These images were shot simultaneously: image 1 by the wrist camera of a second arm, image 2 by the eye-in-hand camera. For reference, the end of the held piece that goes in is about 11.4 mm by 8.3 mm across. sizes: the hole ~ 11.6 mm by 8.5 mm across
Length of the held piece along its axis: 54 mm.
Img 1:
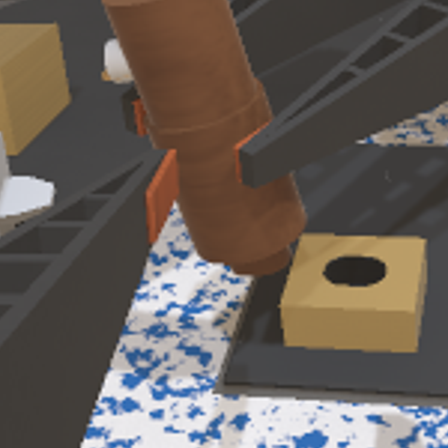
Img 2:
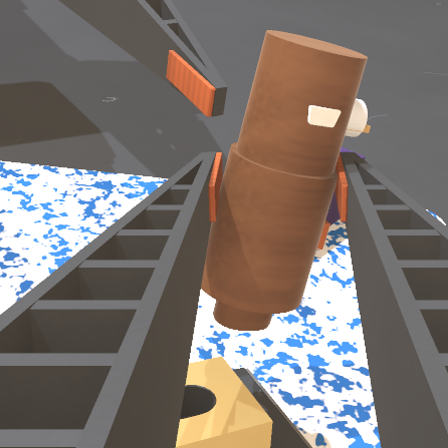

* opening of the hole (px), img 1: (355, 270)
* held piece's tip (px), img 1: (261, 262)
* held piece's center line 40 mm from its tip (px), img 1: (187, 61)
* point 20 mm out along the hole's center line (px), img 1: (347, 182)
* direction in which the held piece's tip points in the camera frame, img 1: [0.25, 0.83, 0.50]
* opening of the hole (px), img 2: (182, 401)
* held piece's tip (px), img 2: (241, 319)
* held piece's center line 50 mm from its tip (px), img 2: (311, 64)
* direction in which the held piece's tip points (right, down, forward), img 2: [-0.26, 0.93, 0.27]
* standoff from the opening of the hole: 8.4 mm
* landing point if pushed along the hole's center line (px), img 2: (238, 358)
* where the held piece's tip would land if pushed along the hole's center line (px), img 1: (267, 298)
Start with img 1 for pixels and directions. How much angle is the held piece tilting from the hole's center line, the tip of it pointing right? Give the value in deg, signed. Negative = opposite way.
10.1
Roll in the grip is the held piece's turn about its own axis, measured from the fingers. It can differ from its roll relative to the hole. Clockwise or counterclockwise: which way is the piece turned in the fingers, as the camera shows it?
counterclockwise
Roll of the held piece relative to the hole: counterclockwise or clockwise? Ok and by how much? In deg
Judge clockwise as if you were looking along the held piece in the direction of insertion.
clockwise, 2.1 degrees
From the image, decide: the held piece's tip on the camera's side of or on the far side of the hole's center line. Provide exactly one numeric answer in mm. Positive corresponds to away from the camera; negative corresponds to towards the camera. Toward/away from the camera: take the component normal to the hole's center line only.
-4.9
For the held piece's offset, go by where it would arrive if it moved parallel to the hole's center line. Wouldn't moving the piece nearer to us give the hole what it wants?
No
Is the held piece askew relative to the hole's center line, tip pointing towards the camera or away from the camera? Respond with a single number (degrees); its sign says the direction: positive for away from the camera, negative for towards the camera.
-4.4
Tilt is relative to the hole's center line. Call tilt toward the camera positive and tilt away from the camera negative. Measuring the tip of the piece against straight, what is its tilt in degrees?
+4.4°
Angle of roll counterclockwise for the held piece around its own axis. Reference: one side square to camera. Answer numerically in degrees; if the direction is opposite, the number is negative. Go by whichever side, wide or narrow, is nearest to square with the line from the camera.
-26.6
